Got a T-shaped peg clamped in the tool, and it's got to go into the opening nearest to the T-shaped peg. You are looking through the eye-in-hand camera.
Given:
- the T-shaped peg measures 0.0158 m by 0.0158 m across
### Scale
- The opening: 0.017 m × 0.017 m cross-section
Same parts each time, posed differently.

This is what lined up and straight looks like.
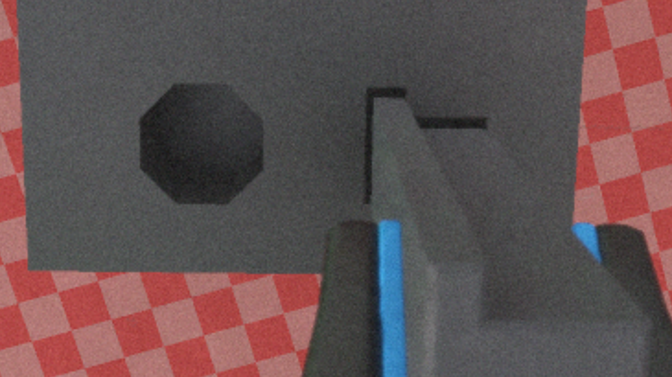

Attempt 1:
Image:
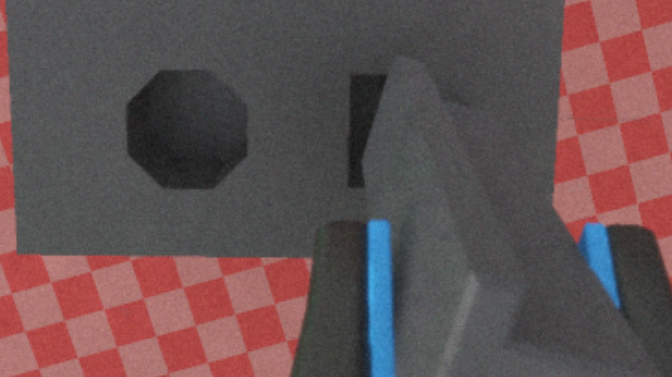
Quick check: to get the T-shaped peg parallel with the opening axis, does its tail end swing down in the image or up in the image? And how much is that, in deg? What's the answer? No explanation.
up, 5 degrees
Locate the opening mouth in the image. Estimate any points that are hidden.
(407, 133)
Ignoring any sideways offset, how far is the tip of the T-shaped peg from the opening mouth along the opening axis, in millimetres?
Unclear when looking along the axis: probably 0 to 18 mm. A look from the side would settle it.

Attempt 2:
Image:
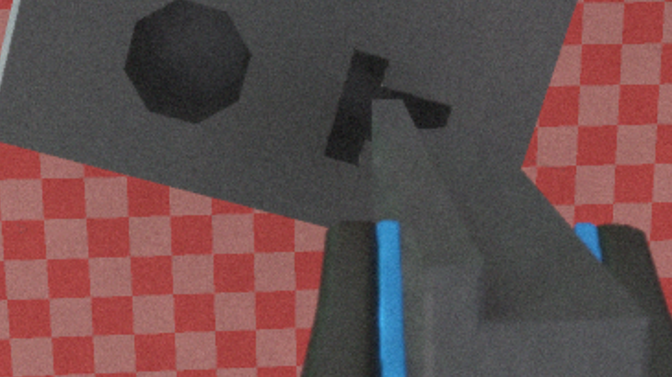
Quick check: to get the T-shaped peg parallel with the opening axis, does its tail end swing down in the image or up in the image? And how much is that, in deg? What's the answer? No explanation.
down, 1 degree
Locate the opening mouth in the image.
(392, 119)
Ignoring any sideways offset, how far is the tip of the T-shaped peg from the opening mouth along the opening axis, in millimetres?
Unclear when looking along the axis: probably 9 to 27 mm. A look from the side would settle it.

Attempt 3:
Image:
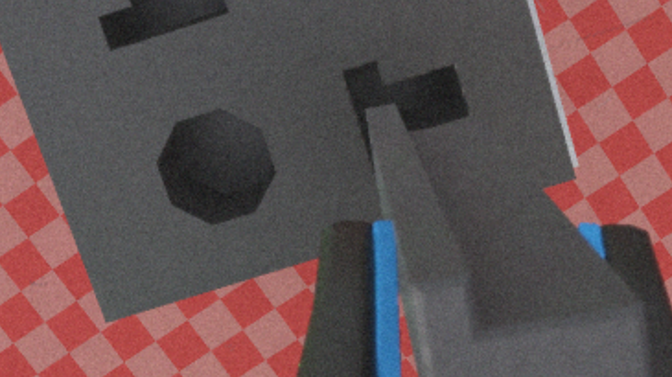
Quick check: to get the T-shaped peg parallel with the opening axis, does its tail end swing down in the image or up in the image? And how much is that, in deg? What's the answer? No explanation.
0 degrees
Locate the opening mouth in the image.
(410, 106)
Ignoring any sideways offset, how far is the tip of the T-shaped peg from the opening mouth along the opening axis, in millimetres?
Unclear when looking along the axis: probably 13 to 32 mm. A look from the side would settle it.

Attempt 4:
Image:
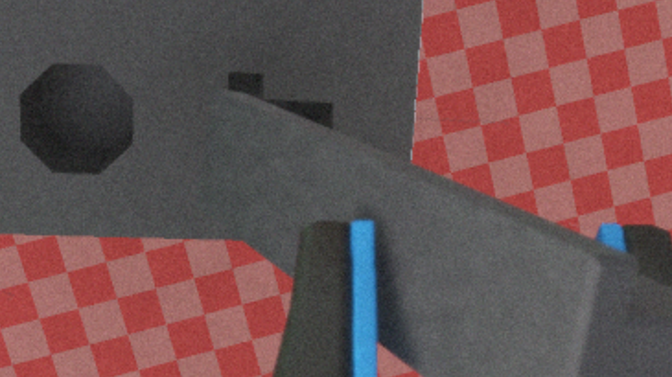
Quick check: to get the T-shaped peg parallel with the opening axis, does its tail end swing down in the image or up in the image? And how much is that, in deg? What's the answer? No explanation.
up, 1 degree
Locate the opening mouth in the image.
(279, 127)
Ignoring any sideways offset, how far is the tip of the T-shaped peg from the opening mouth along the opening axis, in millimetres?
Unclear when looking along the axis: probably 22 to 41 mm. A look from the side would settle it.

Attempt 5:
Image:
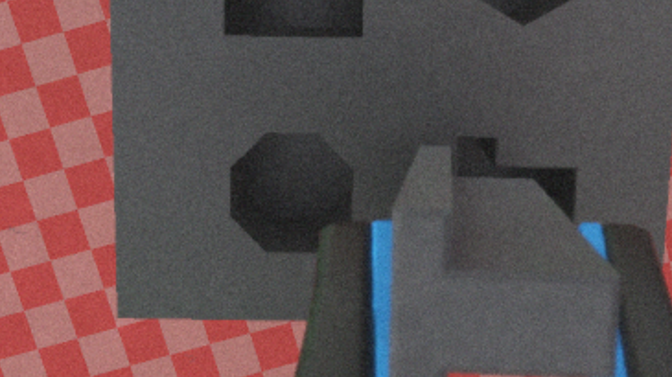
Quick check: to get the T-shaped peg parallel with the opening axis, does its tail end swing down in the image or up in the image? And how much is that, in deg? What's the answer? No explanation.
down, 6 degrees
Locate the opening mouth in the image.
(515, 197)
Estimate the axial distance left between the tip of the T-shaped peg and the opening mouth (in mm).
4.1 mm

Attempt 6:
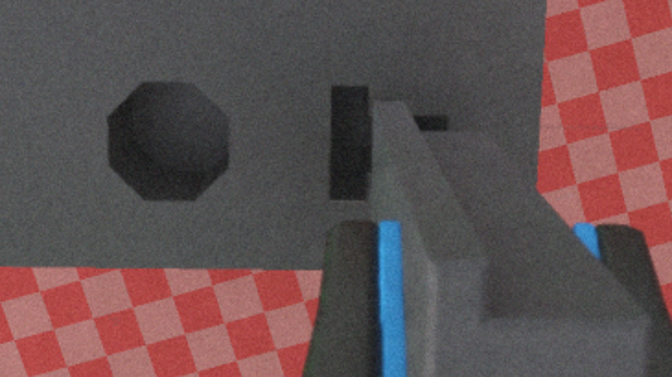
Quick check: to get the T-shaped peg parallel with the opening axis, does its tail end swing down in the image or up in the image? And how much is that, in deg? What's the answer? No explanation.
0 degrees
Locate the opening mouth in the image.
(389, 145)
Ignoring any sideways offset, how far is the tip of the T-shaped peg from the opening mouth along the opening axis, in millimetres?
Unclear when looking along the axis: probably 0 to 17 mm. A look from the side would settle it.

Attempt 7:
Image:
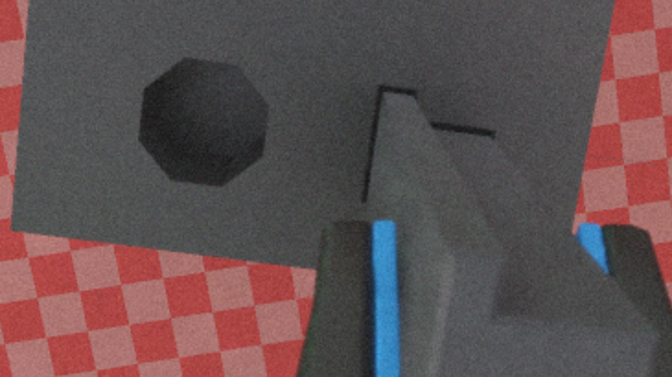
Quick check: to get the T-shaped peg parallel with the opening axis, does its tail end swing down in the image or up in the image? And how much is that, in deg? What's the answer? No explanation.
0 degrees
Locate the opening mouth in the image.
(430, 153)
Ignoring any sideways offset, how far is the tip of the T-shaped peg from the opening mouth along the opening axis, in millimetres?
Unclear when looking along the axis: probably 0 to 11 mm. A look from the side would settle it.
